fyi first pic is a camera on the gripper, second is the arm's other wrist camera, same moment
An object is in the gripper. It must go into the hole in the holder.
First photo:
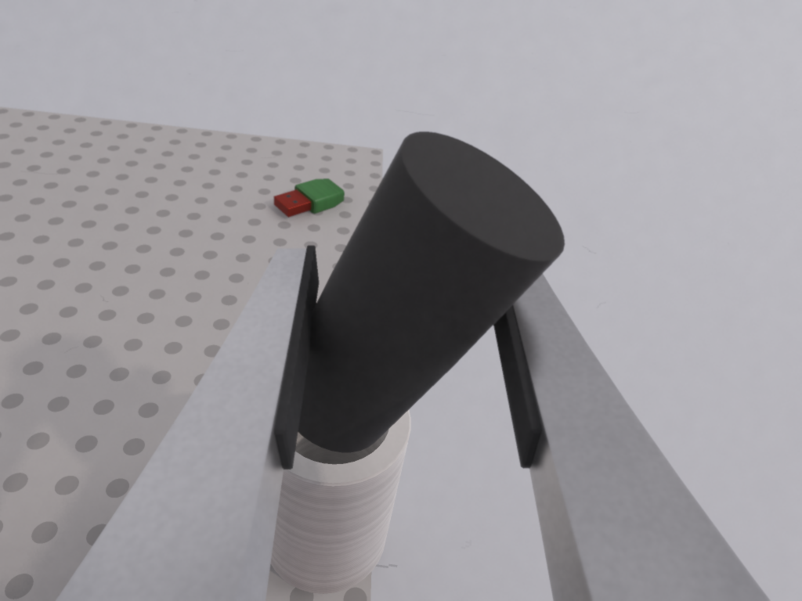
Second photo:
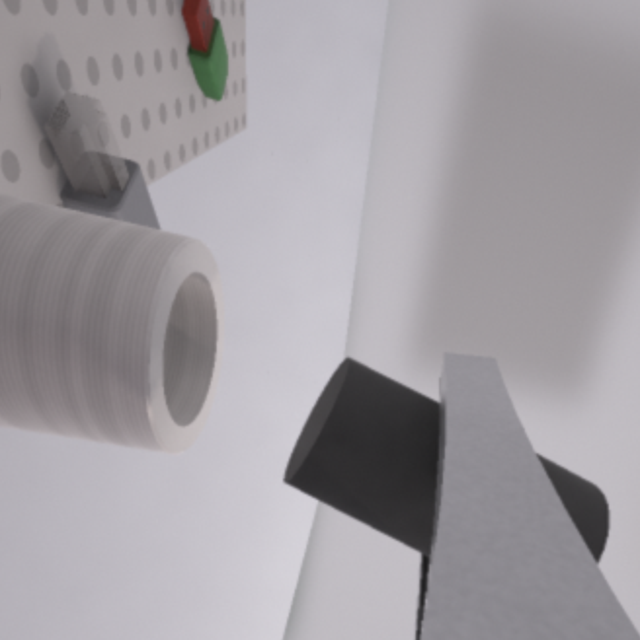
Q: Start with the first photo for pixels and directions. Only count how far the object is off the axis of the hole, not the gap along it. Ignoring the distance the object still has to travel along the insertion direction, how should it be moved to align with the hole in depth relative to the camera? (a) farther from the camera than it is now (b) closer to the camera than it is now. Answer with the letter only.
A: a
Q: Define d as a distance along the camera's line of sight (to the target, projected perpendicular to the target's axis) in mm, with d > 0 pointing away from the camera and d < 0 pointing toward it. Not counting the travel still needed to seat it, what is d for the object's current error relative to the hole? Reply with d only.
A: -11.7
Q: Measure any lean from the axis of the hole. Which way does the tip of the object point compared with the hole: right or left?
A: Left
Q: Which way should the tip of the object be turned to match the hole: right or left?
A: Right
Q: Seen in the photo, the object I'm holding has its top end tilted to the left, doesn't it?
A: No
